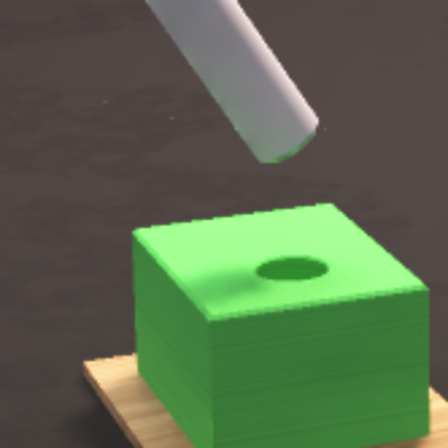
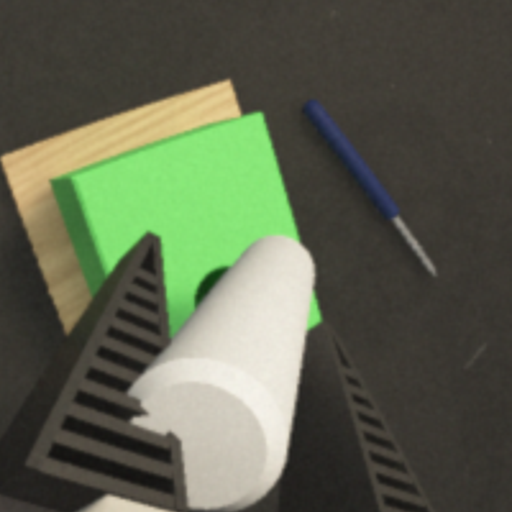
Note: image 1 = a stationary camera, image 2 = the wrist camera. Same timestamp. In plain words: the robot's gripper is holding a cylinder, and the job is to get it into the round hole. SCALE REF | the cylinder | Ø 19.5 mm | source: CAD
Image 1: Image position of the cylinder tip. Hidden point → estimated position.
x=292, y=145

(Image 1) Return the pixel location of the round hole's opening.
x=291, y=267

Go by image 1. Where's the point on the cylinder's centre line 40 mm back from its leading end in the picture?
x=209, y=26

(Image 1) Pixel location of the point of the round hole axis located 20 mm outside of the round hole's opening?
x=290, y=196

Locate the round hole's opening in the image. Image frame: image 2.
x=226, y=300

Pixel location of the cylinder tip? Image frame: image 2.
x=276, y=272

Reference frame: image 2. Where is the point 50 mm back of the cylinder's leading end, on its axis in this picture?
x=253, y=322

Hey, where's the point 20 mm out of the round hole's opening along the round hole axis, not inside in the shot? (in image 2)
x=255, y=311

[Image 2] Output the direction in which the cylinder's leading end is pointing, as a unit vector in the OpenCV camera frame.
[0.15, -0.27, 0.95]

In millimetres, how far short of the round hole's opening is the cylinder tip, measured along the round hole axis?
30.4 mm

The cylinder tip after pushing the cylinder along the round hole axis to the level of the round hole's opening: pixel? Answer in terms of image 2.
x=228, y=259

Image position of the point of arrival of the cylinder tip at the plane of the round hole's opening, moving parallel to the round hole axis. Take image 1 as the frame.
x=294, y=253

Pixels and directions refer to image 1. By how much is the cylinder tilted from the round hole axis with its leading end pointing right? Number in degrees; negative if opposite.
32

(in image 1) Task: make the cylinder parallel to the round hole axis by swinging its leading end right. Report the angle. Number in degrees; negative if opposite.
-32

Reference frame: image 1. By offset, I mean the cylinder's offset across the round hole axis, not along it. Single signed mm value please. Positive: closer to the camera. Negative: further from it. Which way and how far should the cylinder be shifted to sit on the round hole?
12.0

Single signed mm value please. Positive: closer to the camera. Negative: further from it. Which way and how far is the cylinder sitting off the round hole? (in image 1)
-12.0

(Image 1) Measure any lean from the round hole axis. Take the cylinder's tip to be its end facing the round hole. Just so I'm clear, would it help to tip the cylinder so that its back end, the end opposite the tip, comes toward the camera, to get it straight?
No

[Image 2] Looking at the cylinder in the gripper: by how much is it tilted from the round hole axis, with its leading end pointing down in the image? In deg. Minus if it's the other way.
-13

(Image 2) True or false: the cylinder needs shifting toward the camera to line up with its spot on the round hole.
False

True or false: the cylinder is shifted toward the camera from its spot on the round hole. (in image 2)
True
